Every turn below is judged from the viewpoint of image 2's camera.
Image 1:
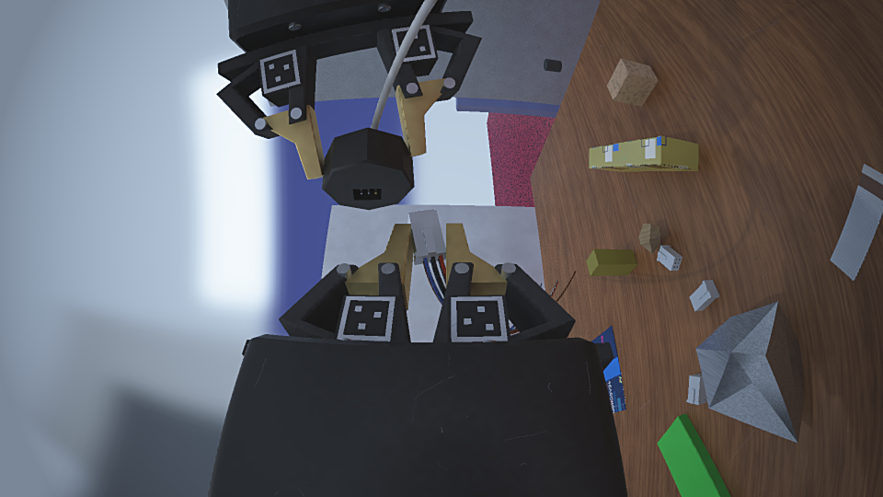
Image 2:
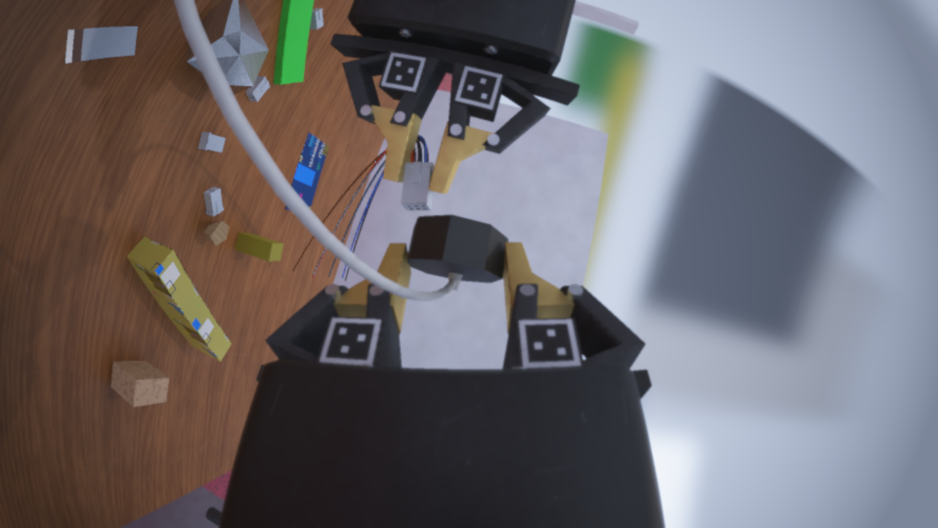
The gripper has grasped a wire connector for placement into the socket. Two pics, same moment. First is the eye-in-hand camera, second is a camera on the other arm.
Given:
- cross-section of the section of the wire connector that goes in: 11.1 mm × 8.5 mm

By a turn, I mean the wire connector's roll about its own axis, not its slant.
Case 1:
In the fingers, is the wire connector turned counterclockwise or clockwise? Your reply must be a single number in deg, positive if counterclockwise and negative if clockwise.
9
